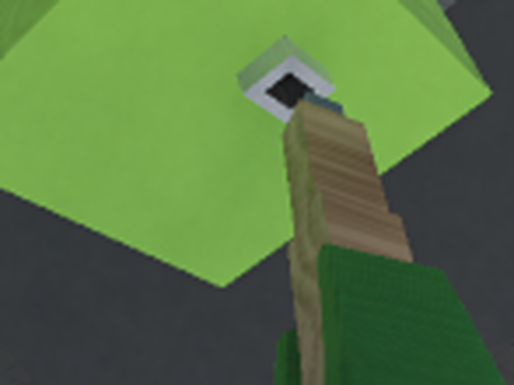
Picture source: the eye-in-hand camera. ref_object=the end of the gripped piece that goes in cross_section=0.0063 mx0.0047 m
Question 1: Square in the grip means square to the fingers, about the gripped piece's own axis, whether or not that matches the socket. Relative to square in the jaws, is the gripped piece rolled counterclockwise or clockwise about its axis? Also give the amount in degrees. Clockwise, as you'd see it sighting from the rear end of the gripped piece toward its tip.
Unclear from this view: somewhere between 14 degrees clockwise and 18 degrees counterclockwise. I'd look again from closer, or from another side.

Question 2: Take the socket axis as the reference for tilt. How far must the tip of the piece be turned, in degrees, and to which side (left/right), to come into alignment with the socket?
6 degrees, left

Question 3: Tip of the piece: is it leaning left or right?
Right.

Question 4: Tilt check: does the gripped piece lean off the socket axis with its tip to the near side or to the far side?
Far side

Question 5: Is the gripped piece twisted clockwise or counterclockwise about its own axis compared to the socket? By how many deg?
Can't tell exactly from this view: somewhere between 12 degrees counterclockwise and 44 degrees counterclockwise. A closer look or another angle would help.

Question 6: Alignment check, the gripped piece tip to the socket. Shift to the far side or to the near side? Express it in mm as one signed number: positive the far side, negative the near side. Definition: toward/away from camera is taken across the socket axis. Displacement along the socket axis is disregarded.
+0.9
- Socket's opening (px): (290, 91)
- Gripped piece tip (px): (318, 108)
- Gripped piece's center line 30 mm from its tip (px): (340, 215)
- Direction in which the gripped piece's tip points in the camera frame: [-0.01, -0.63, 0.77]
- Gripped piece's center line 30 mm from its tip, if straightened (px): (375, 250)
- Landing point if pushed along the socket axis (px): (307, 80)
